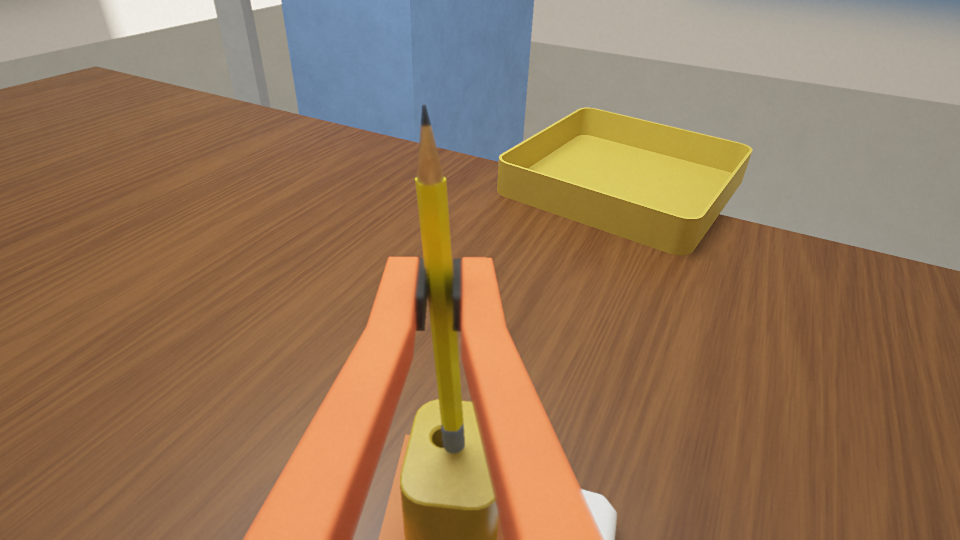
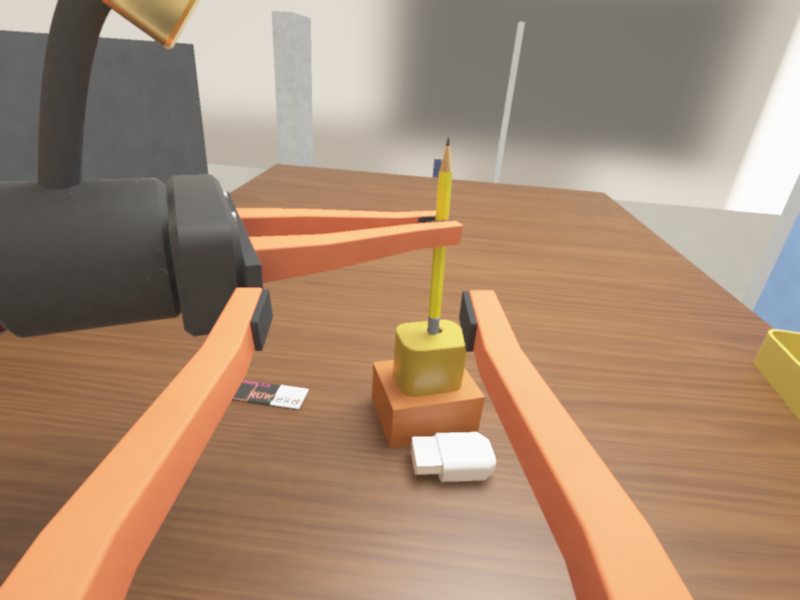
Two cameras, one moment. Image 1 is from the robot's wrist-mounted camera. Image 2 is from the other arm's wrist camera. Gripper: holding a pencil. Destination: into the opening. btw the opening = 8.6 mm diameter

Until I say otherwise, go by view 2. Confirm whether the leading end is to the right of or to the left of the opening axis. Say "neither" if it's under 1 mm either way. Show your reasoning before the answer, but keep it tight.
Leading end at (432, 333), opening at (435, 329)
Gap along the axis ≈ 0.3 mm
Pushed straight in, it lands at (432, 333)
Its miss has a component of 2.7 px left
Scale that way ≈ 1.55 px/mm
Offset = 2.7 / 1.55 = 1.7 mm
Final answer: Left
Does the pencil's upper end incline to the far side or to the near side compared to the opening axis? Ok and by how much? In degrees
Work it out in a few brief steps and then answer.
Leading end at (432, 333)
50 mm back along its center line: (438, 259)
If it were straight, that would be at (441, 260)
The difference has a component of 1.6 px to the far side
At about 0.63 px/mm, that's 1.6 / 0.63 = 2.5 mm
Its upper end leans asin(2.5 / 50) = 3° that way, so its leading end points to the near side
Final answer: 3° to the far side
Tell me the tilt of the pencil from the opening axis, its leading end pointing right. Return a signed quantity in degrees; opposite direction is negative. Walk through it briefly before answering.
Leading end at (432, 333)
50 mm back along its center line: (438, 259)
If it were straight, that would be at (441, 260)
The difference has a component of 2.9 px left
At about 1.68 px/mm, that's 2.9 / 1.68 = 1.7 mm
Its upper end leans asin(1.7 / 50) = 2° that way, so its leading end points right
Final answer: 2
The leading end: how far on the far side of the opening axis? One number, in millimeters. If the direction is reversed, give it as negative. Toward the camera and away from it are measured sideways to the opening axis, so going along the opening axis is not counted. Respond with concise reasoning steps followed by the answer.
View 2: leading end at (432, 333), opening at (435, 329)
View 1: leading end at (454, 446), opening at (443, 436)
Let g be the gap along the axis, d the offset away from view 2's camera, and s the offset to the right in view 2
s ≈ -1.7 mm
In view 2 it looks -2.5 mm out along the axis: 0.86 g + 0.5 d = -2.5
In view 1 it looks 3.7 mm across the axis (right is positive): -0.84 d + 0.55 s = 3.7
Solving: g = 0.3 mm, d = -5.5 mm
Final answer: -5.5
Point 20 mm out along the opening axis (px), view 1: (443, 397)
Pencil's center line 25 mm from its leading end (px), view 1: (449, 396)
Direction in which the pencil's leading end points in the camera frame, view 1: [0.03, 0.82, 0.58]
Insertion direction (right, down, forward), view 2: [-0.07, 0.89, 0.46]
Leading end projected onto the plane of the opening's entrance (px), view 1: (454, 446)
